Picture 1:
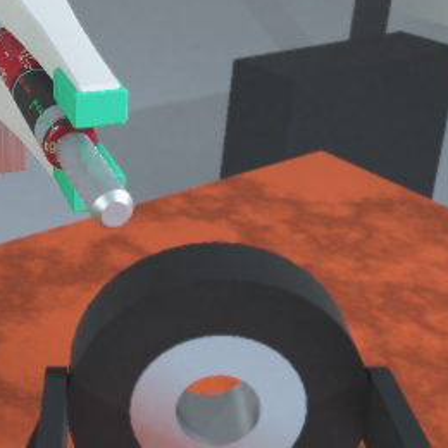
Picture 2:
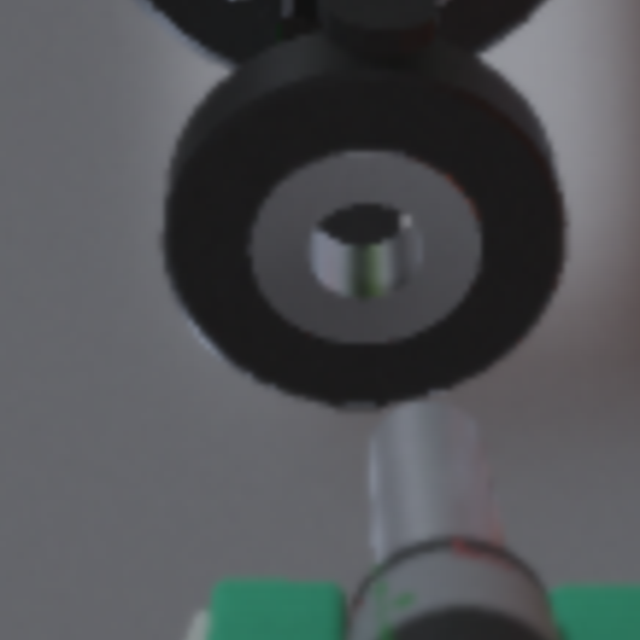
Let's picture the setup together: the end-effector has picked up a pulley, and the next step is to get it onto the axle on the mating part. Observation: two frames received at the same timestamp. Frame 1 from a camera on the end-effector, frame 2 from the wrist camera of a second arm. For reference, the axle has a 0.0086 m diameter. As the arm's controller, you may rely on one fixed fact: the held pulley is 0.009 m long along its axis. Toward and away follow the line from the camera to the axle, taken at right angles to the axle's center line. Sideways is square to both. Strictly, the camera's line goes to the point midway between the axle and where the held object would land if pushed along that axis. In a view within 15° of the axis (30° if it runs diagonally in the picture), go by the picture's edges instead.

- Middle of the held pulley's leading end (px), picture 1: (209, 362)
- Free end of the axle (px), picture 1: (115, 214)
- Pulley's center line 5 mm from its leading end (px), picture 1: (213, 387)
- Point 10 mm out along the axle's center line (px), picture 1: (132, 241)
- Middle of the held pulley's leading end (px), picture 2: (366, 251)
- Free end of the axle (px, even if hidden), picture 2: (426, 447)
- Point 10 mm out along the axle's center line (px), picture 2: (419, 402)
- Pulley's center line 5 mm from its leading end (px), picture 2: (364, 223)
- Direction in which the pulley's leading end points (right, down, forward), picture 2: [0.00, 0.61, -0.79]
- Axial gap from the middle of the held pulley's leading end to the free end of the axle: 47.2 mm
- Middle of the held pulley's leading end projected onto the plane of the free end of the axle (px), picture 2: (379, 419)
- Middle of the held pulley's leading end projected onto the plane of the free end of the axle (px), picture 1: (105, 199)
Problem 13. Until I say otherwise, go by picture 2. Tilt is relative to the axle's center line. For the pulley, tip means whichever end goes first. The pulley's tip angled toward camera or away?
away
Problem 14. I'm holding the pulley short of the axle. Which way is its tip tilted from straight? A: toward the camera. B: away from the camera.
B
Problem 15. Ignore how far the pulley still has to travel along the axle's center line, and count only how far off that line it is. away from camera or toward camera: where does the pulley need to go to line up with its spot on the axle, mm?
away from camera, 2.6 mm
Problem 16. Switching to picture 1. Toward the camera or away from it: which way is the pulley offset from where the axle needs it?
Toward
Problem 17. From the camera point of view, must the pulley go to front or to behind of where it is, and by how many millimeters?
To behind, 4.1 mm
